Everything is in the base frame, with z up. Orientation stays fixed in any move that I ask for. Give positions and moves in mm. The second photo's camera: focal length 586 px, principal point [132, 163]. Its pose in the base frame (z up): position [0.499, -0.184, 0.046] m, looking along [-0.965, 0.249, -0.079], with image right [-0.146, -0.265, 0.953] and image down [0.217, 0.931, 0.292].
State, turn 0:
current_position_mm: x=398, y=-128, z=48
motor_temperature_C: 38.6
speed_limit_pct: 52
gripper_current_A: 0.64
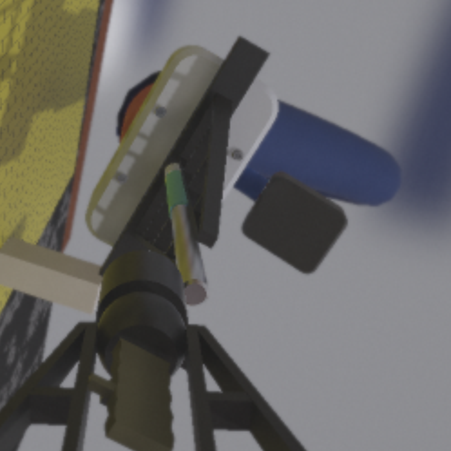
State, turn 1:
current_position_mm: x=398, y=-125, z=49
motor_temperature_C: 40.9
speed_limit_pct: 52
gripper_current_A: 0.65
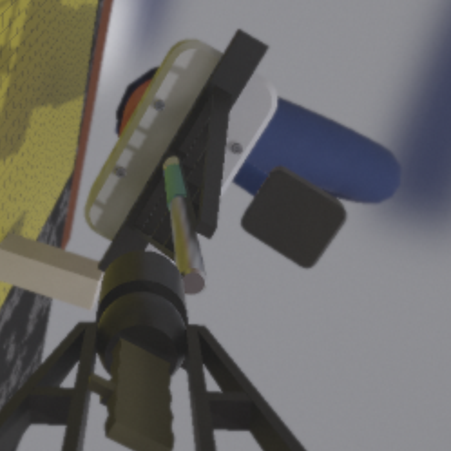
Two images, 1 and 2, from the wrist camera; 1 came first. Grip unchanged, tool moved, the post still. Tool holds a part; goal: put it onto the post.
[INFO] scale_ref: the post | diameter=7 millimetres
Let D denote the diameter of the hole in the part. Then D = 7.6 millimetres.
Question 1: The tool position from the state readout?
x=398, y=-125, z=49
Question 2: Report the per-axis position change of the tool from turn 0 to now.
x=0, y=3, z=1
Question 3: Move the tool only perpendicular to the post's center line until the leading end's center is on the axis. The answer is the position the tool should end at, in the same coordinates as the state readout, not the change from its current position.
x=397, y=-128, z=60
